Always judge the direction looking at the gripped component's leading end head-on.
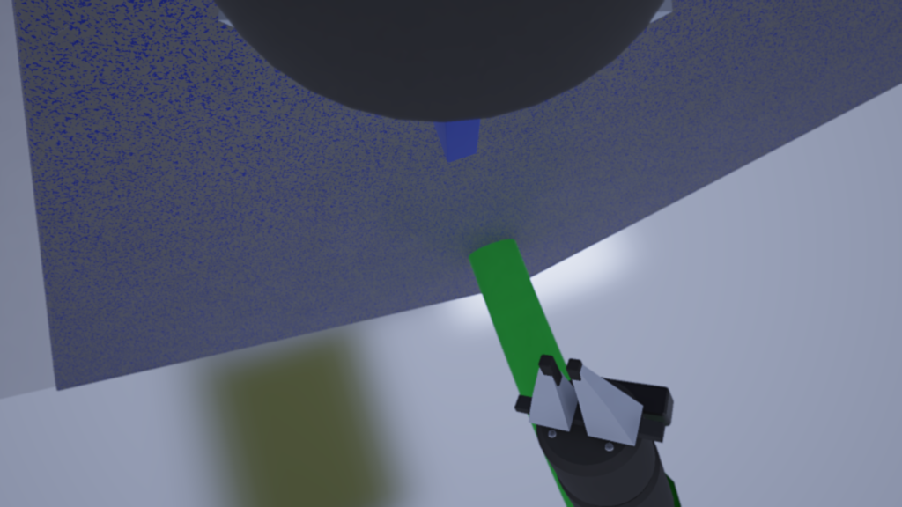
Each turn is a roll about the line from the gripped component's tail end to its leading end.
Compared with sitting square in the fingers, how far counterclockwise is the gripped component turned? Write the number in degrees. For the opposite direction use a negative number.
-18
